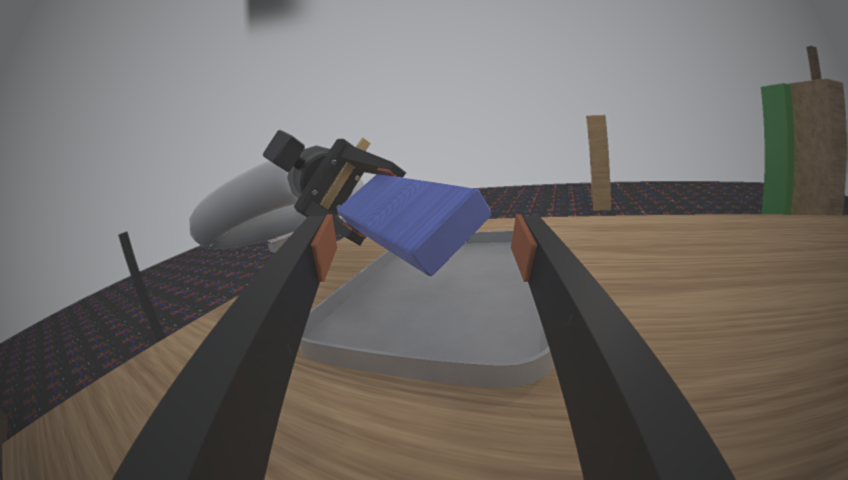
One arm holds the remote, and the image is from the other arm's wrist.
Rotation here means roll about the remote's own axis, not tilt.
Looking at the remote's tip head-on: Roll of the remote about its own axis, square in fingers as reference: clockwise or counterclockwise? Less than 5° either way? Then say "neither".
clockwise

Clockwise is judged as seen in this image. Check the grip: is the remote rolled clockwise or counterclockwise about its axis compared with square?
clockwise
